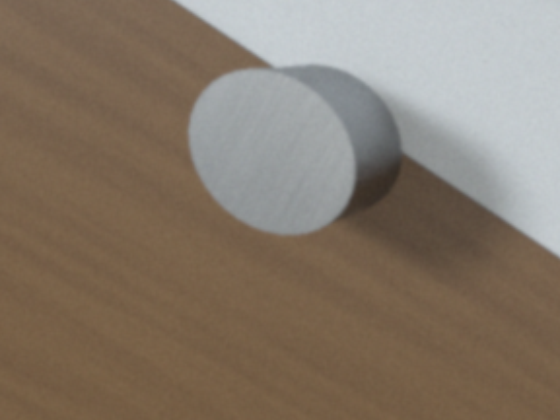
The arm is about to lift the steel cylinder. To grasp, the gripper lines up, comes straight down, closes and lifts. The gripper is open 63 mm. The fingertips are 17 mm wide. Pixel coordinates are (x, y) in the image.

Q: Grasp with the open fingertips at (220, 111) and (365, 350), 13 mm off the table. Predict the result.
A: A finger hits the steel cylinder on the way in.
